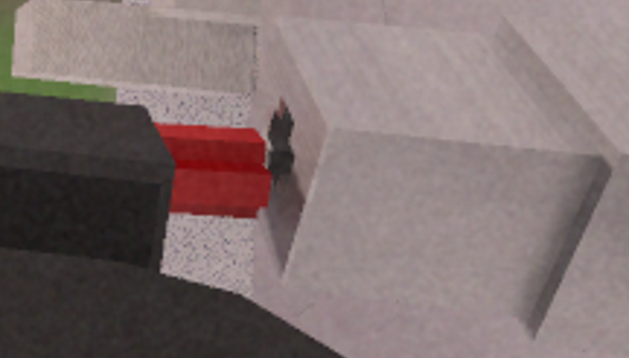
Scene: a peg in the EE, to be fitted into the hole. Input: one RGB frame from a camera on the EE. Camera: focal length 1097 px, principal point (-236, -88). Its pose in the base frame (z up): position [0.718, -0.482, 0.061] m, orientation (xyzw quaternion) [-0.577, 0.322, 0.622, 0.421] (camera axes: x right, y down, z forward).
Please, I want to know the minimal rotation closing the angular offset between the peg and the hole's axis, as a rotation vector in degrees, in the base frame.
[-2, 2, 0]

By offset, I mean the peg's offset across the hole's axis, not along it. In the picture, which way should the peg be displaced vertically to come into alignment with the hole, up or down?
Up

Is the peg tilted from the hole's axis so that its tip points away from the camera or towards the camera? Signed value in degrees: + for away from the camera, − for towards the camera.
+0.9

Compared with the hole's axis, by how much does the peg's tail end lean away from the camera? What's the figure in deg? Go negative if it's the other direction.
-0.9

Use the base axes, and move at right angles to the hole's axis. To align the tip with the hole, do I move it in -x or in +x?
+x

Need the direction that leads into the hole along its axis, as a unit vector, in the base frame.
[0.00, 0.00, -1.00]

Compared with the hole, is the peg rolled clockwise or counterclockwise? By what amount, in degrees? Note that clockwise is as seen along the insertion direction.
14.4 deg counterclockwise

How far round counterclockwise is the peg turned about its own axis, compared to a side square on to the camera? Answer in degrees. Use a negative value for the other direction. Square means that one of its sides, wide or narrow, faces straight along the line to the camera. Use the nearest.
-23.9

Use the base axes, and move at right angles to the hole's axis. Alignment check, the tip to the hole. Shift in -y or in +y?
+y

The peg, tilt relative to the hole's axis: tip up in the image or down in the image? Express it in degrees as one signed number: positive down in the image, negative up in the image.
-2.7

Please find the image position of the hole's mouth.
(277, 146)

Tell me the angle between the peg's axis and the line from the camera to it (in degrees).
71.7

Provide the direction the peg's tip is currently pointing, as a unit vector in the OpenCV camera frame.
[0.99, 0.04, -0.10]

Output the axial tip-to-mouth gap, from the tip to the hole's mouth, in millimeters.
2.1

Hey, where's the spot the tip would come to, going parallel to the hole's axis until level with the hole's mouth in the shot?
(274, 175)

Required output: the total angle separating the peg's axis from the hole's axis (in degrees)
2.9
